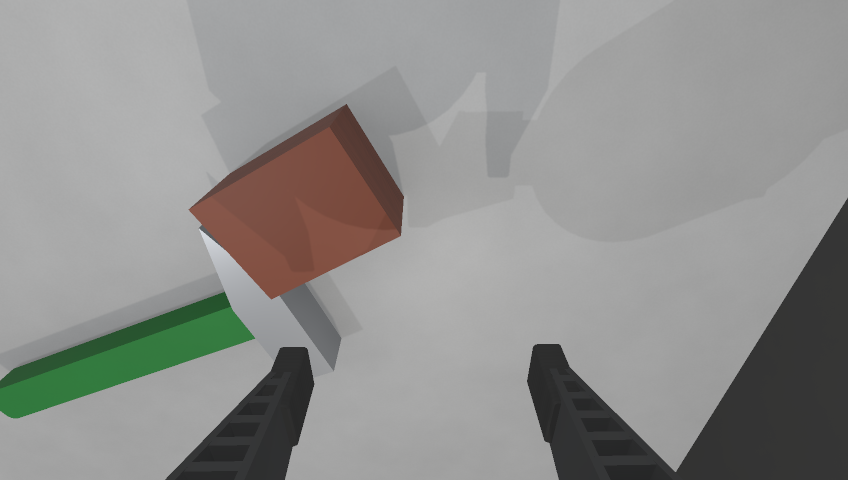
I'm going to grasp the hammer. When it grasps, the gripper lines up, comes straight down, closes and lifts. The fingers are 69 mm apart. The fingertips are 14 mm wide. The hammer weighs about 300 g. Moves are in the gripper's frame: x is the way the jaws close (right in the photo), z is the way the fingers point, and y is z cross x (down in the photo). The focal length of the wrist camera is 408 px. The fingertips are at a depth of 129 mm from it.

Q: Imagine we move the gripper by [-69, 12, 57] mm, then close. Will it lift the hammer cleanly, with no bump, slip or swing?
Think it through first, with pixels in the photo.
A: Open fingertips: [190, 290] and [343, 288]
Their height above the table: 11 mm
Way in: clear.
The fingers overlap it by 11 mm from their tips.
Width at the pads: 26 mm
Once gripped, the pads press on it about 10° from head-on.
Weight: about 300 g
Center of mass: [263, 314], 14 mm horizontally from the middle of where it's gripped
The pads can hold that.
Answer: Yes.

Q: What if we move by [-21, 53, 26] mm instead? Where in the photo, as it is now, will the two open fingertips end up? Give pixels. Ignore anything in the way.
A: [293, 409] and [452, 406]

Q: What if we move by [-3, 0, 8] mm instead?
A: [306, 349] and [514, 347]

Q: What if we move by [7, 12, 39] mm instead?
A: [353, 314] and [520, 312]
